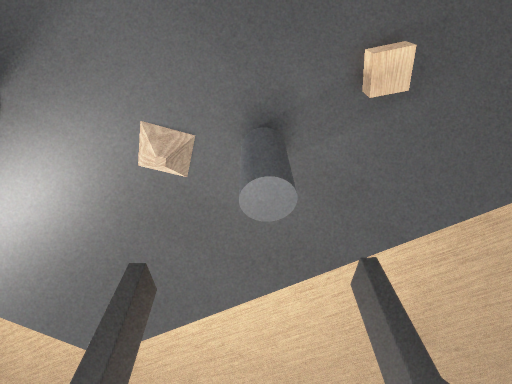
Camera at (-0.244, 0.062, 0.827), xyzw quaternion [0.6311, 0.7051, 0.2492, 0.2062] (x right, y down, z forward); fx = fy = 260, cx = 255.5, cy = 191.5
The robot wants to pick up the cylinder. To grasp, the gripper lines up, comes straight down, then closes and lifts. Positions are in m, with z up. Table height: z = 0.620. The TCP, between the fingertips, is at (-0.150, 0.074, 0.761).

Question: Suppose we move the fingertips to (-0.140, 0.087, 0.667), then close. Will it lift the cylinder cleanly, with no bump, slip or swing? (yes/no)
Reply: yes

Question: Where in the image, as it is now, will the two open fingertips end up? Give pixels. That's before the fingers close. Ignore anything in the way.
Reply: (209, 173) and (326, 171)

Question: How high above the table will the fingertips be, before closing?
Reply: 0.047 m
